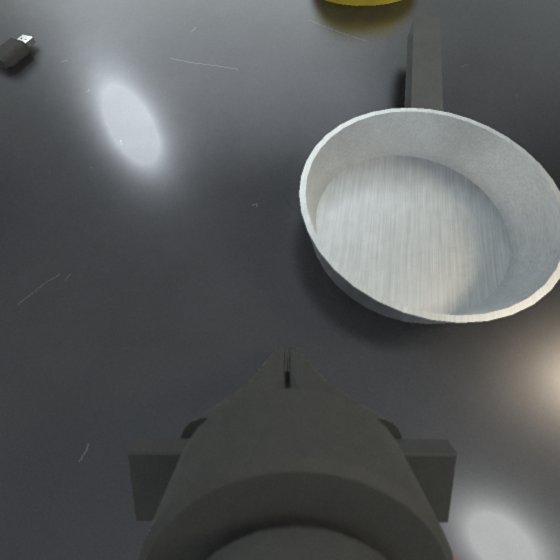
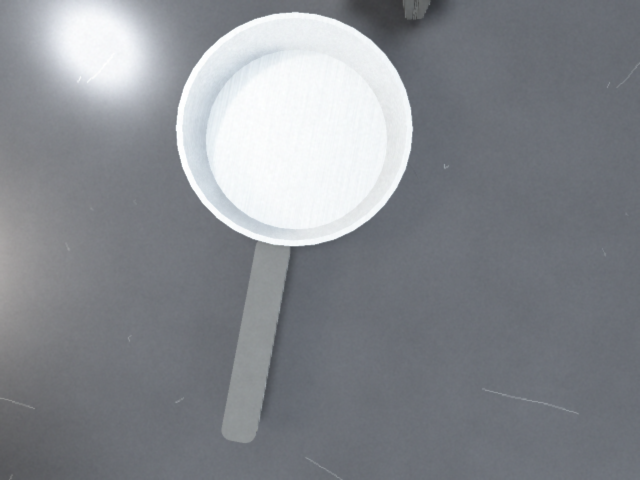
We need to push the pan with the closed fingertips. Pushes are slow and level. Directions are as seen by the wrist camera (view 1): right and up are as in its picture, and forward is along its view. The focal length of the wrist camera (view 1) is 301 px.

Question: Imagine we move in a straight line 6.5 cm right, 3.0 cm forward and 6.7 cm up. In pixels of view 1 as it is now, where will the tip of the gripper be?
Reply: [386, 238]

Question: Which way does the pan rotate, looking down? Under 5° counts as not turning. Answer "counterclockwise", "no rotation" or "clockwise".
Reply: no rotation

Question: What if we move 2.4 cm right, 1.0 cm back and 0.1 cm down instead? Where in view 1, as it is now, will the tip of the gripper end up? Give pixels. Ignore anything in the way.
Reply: [333, 359]

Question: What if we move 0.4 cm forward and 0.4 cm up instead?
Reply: [286, 343]

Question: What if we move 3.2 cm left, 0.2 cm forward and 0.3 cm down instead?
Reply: [228, 357]

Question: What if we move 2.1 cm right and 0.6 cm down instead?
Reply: [325, 364]
